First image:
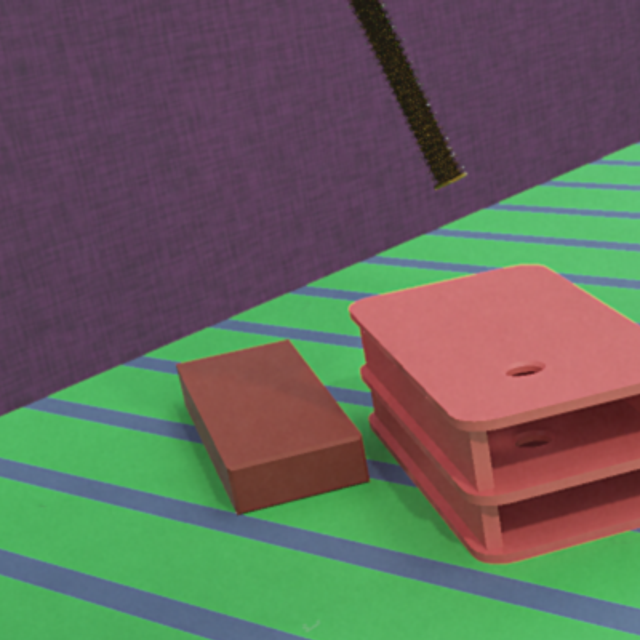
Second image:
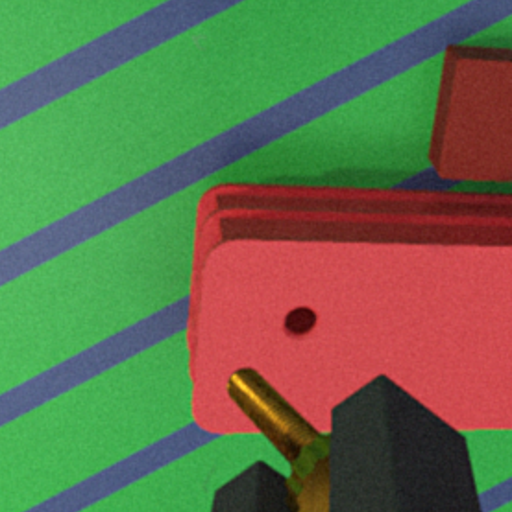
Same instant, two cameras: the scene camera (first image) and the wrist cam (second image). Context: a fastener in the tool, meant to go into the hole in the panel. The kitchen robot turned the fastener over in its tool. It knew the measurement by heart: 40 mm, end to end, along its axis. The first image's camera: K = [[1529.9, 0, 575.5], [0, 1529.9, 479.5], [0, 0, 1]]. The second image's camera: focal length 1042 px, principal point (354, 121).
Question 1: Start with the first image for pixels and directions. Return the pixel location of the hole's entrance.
(523, 368)

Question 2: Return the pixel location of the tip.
(450, 182)

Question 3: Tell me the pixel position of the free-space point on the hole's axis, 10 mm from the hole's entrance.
(516, 316)

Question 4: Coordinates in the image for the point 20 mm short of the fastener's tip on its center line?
(395, 64)

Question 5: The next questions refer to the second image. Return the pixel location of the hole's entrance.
(301, 323)

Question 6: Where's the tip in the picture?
(243, 384)

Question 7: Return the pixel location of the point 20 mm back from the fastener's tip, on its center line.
(290, 432)

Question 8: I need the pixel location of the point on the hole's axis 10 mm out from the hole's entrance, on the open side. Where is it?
(309, 350)

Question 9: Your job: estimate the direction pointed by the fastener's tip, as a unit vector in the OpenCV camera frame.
[-0.43, -0.12, 0.90]

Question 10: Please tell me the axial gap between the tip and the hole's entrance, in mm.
39.5

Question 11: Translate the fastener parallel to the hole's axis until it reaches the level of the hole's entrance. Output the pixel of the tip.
(225, 264)

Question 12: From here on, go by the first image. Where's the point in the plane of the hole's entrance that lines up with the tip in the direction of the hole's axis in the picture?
(484, 412)

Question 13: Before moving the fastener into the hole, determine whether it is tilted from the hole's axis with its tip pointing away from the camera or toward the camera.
toward

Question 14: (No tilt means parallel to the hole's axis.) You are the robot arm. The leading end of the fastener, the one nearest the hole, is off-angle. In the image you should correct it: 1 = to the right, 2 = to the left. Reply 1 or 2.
2

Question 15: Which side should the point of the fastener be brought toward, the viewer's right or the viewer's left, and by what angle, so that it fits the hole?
The viewer's left, 17°

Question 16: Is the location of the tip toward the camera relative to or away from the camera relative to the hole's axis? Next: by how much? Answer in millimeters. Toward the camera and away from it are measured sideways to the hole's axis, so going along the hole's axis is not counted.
19.4 mm toward

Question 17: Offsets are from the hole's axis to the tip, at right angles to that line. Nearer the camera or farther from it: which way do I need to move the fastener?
Farther from it.

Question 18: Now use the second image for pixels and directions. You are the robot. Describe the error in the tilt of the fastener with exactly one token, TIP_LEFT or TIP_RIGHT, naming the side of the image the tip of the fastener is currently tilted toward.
TIP_LEFT

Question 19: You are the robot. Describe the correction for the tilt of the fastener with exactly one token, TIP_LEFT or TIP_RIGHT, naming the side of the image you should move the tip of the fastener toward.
TIP_RIGHT

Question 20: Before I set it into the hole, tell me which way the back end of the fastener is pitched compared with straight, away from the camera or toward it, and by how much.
Toward the camera by 10°

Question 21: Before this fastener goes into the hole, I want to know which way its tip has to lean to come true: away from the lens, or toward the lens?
Toward the lens
